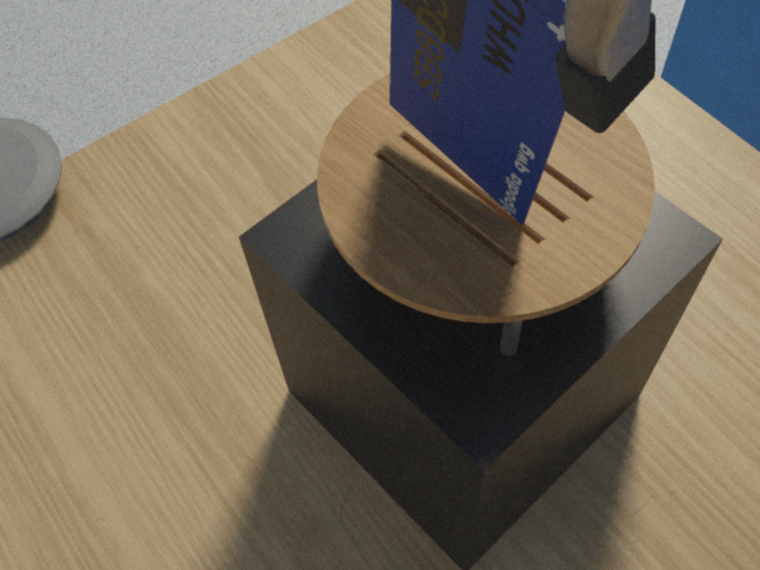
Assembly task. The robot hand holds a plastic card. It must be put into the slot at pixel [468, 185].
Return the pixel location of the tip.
[454, 162]
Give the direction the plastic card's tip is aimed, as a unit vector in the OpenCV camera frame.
[0.00, 0.36, 0.93]
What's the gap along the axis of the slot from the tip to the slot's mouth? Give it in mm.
4.4 mm
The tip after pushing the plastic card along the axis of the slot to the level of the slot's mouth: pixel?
[454, 172]
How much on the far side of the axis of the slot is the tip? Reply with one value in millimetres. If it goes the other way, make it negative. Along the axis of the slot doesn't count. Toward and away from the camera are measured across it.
4.5
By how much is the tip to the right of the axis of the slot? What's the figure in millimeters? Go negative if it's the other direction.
-4.3
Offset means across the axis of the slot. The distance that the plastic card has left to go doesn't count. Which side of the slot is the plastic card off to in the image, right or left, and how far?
Left, 4.3 mm
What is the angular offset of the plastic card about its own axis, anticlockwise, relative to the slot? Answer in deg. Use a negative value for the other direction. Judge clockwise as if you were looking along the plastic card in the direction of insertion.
0
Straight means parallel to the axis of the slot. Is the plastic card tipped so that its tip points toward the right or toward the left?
Its tip points toward the left.
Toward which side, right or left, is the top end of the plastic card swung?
right
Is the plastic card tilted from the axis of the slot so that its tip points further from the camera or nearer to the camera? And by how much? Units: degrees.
further, 10°
